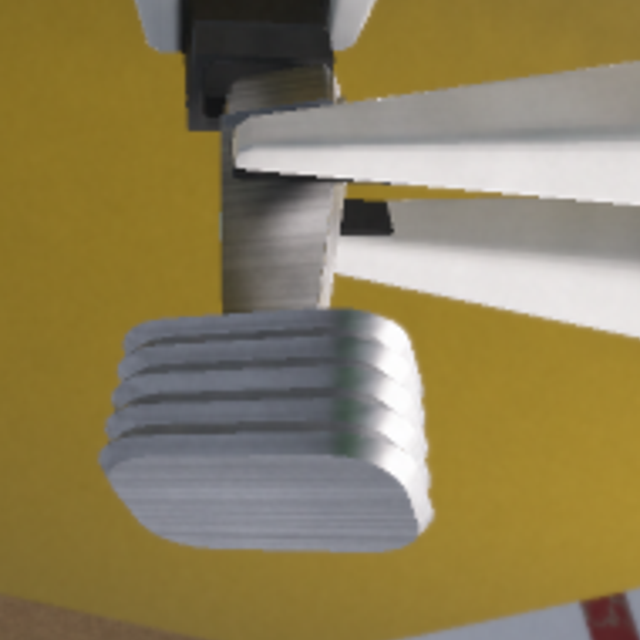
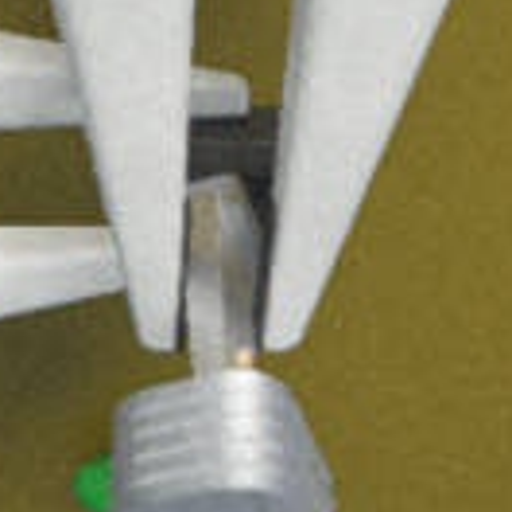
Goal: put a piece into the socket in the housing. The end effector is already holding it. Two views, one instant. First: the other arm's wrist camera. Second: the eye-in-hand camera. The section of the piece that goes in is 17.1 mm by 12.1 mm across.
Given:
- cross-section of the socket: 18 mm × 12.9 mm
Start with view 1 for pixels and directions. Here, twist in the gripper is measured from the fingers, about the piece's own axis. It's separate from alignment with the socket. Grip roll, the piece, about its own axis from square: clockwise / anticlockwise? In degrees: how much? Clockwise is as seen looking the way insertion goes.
anticlockwise, 24°
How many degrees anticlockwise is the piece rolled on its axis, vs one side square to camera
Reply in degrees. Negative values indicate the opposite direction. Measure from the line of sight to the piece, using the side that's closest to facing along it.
17
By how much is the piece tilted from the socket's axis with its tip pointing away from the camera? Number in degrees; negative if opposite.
2
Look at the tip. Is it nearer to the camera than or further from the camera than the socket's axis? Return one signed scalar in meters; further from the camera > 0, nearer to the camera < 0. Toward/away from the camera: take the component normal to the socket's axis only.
-0.0025
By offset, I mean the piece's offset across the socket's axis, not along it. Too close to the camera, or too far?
Too close.
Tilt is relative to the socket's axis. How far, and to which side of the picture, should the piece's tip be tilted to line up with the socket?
9° to the left
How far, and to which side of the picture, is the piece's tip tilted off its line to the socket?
9° to the right
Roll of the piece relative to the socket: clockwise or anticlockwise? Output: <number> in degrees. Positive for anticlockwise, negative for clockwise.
23
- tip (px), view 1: (288, 94)
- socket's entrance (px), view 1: (258, 96)
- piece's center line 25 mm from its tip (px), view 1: (280, 214)
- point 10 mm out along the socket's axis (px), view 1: (264, 139)
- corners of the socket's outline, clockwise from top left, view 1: (208, 64), (319, 69), (305, 125), (201, 121)
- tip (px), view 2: (218, 212)
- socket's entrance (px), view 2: (237, 223)
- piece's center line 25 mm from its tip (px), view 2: (221, 323)
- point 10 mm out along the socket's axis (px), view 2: (240, 256)
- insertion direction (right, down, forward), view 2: [0.04, -0.62, 0.78]
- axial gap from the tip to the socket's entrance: 0.0031 m
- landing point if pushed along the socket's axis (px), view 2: (217, 203)
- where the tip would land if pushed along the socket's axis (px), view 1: (285, 81)
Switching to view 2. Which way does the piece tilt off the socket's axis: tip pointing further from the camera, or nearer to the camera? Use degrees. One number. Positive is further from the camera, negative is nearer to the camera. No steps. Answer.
-9
